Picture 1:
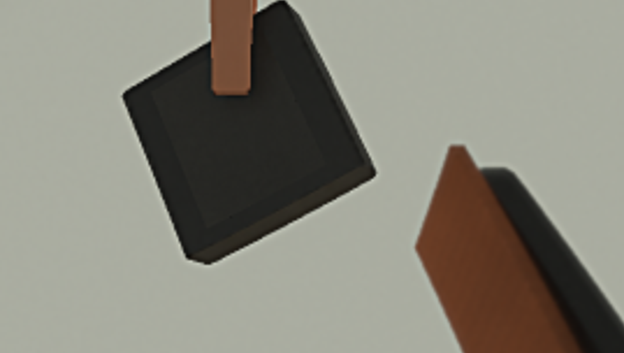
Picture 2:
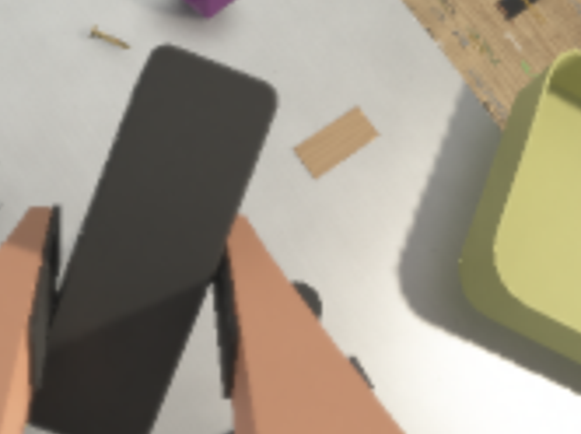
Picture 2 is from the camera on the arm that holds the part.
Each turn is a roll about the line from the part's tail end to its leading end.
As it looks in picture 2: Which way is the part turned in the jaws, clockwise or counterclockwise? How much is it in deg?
Clockwise, 19 degrees
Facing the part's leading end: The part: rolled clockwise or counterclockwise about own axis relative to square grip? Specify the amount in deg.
Counterclockwise, 19 degrees
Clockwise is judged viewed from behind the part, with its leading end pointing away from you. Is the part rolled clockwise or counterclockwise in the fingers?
Clockwise
